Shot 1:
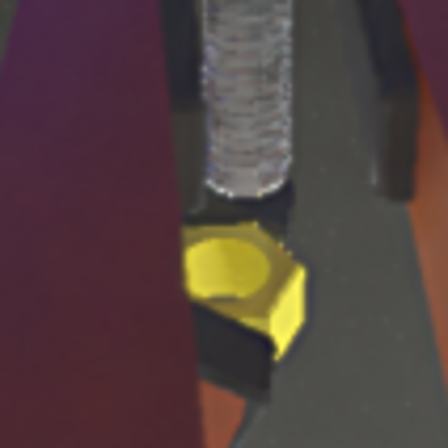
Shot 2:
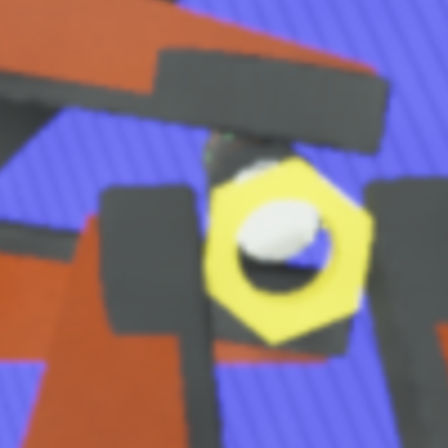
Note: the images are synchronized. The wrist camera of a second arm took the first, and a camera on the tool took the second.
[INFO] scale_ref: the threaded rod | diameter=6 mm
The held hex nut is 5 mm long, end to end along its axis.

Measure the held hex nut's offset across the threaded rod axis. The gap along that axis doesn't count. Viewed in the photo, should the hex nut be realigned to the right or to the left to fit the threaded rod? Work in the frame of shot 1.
Right
